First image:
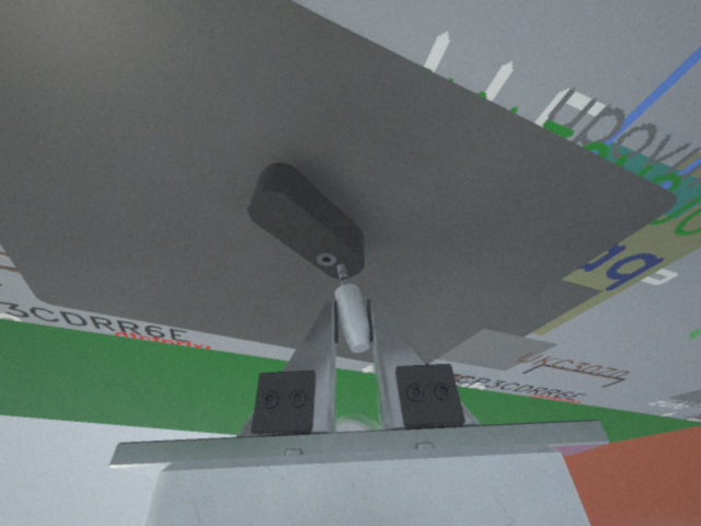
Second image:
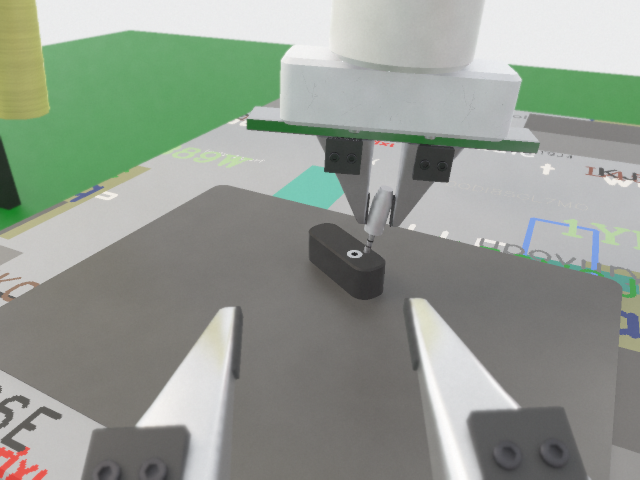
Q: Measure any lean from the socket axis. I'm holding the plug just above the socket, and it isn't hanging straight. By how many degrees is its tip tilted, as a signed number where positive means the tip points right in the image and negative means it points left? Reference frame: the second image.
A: -12°

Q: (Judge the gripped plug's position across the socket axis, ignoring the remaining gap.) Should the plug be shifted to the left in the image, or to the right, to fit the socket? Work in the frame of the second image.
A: It should be shifted to the left.

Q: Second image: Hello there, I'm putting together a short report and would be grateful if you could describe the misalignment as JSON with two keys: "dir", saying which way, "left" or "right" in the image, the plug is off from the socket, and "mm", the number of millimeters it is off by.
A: {"dir": "right", "mm": 6}

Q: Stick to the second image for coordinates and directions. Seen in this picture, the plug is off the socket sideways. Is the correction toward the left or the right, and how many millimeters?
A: Toward the left, 6 mm

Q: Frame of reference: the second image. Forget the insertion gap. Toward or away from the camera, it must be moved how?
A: Away from the camera

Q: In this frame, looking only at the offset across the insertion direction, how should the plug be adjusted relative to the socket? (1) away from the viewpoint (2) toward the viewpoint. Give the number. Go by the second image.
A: 1

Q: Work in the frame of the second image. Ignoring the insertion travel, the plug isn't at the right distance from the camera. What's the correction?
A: Move it farther from the camera.
